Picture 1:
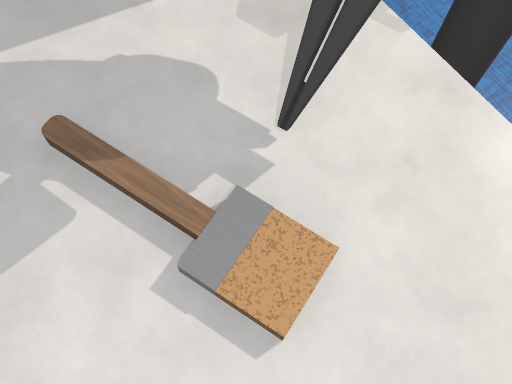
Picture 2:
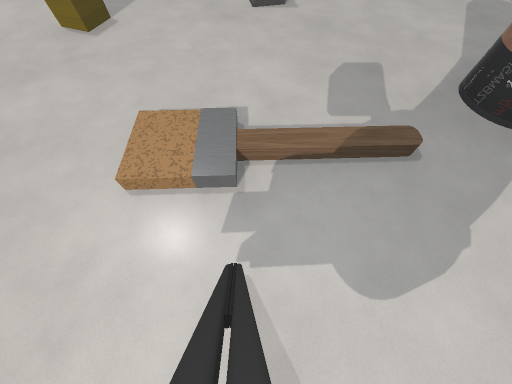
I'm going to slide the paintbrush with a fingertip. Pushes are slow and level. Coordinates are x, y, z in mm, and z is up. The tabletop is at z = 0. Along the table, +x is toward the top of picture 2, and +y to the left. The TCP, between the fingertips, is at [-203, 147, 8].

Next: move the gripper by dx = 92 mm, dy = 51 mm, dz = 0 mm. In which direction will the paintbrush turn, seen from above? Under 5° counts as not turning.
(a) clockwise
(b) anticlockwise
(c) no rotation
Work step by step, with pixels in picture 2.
The push goes from [234, 268] to [167, 132].
In picture 2, it goes mostly up.
The center of mass is at [237, 144].
The push's line passes left of the center of mass.
Pushing up, left of the center of mass, turns it clockwise.
Answer: a

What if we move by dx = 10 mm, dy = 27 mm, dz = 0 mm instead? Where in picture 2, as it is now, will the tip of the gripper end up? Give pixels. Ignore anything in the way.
[183, 248]

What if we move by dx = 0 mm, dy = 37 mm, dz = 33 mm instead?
[124, 248]
